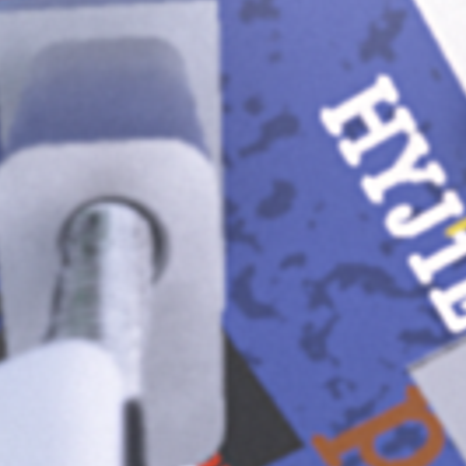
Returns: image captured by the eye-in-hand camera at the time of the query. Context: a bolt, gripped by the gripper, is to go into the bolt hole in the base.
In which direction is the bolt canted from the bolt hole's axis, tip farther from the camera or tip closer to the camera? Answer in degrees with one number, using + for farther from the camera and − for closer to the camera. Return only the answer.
-2

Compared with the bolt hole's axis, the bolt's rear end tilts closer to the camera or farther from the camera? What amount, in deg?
2 deg farther

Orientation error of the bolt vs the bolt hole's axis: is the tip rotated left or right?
right

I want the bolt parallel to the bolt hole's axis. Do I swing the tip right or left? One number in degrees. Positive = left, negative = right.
4
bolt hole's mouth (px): (113, 249)
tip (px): (110, 240)
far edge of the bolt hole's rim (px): (113, 291)
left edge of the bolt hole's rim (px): (65, 248)
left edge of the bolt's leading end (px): (68, 238)
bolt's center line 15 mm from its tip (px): (101, 298)
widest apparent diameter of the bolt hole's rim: 96 px
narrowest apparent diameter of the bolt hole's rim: 86 px
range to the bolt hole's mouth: 13.2 cm
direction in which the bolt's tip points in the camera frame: [0.07, -0.37, 0.93]
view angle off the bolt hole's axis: 26 deg
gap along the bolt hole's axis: 0.6 mm
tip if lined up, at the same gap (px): (113, 250)
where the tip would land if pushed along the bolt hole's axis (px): (110, 238)
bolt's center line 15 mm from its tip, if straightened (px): (110, 294)
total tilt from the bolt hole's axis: 5 deg
